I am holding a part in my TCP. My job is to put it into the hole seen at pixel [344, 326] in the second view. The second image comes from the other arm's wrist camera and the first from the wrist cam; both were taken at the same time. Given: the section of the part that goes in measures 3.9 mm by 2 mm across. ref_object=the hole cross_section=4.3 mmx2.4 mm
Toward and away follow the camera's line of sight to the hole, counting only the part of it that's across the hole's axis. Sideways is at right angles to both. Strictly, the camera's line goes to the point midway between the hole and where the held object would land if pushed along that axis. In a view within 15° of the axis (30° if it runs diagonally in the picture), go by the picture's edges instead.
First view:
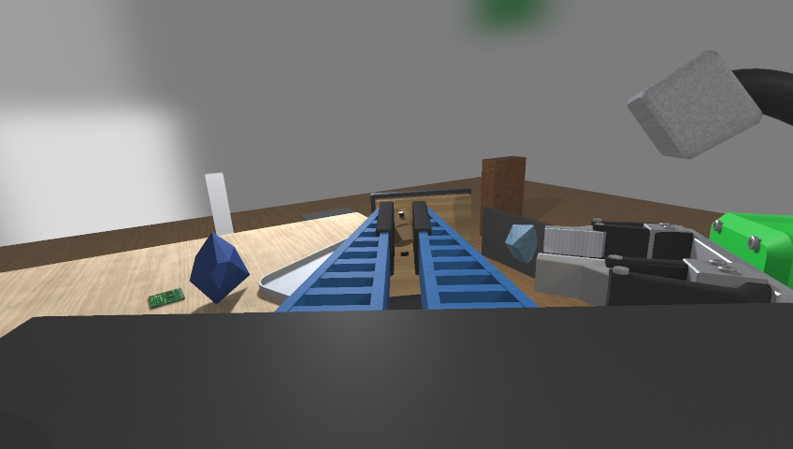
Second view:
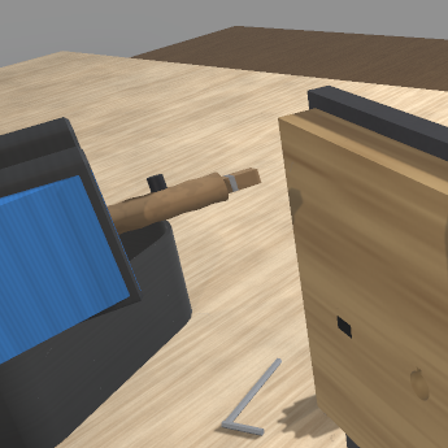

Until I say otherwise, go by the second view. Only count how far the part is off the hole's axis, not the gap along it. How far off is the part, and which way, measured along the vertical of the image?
26 mm toward the top

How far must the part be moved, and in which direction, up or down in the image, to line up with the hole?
26 mm down

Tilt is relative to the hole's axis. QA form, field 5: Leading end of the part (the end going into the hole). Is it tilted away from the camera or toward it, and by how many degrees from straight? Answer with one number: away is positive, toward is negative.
-9.7°

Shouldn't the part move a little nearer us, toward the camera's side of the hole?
No

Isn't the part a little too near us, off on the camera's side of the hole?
Yes
